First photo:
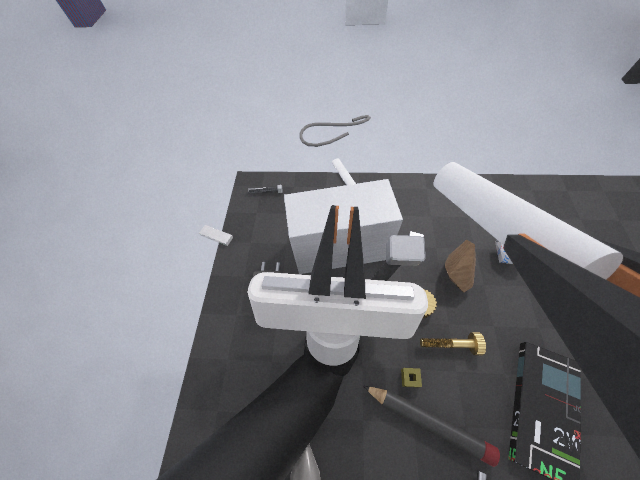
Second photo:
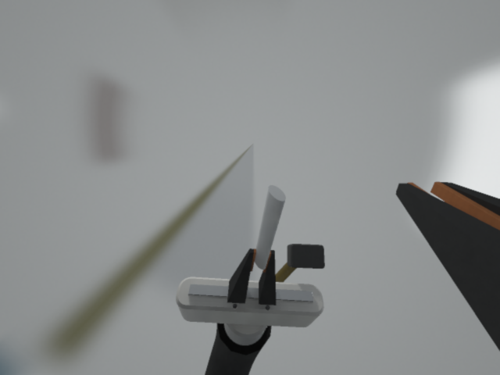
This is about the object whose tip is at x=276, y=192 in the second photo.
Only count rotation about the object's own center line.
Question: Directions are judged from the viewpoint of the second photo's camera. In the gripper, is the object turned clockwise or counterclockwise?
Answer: counterclockwise
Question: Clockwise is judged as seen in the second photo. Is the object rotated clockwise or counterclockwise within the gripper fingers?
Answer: counterclockwise
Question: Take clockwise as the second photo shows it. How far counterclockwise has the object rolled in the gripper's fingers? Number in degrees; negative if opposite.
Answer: +32
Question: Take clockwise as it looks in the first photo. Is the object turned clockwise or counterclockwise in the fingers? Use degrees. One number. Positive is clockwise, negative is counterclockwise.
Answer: +32
